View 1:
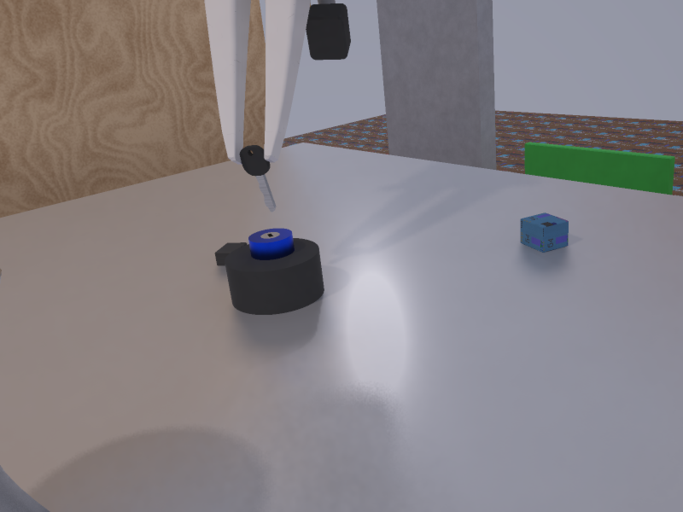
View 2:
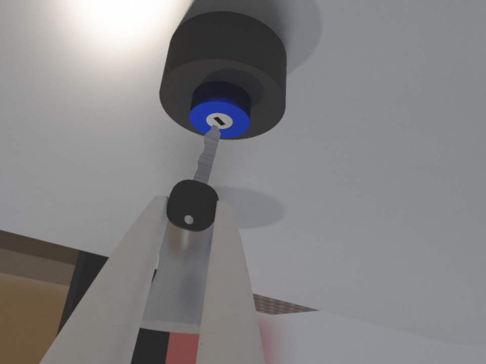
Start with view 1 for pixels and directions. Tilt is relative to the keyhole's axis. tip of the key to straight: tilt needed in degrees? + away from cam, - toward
-4°
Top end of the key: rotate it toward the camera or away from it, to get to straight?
Away
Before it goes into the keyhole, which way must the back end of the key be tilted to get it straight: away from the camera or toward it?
The back end must be tilted 4° away from the camera.
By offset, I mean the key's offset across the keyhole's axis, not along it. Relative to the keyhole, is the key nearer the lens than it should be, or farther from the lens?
Farther
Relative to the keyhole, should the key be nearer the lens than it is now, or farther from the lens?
Nearer
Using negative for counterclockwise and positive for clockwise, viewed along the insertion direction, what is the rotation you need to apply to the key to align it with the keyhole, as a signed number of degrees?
+41°
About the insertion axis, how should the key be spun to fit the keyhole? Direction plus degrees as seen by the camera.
CW 41°
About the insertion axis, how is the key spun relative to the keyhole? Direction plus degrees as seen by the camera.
CCW 41°
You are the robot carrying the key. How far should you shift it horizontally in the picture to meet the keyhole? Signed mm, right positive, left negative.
-4.0 mm
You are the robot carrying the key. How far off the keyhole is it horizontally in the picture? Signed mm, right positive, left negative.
+4.0 mm
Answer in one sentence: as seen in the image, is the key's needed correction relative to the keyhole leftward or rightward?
Its needed correction is leftward.
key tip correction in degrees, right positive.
-10
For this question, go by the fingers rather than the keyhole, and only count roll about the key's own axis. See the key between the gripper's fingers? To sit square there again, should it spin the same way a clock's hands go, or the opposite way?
It should spin the opposite way to a clock's hands, by 14°.
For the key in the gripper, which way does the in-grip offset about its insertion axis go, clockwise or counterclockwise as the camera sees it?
clockwise
